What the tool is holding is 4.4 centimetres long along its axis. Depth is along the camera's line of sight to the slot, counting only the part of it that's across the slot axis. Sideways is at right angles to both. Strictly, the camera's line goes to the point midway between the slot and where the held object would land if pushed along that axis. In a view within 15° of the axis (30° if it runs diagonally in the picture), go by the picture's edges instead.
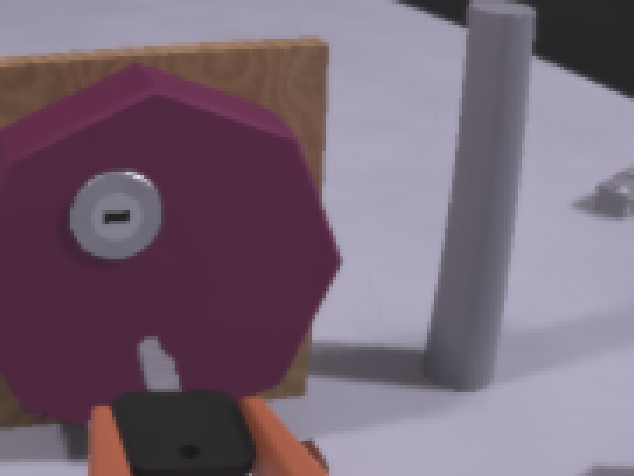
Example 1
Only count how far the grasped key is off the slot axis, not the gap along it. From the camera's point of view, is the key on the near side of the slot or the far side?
The far side.

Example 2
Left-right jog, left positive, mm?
-4 mm

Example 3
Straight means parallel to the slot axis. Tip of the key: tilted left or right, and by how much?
Right by 2°
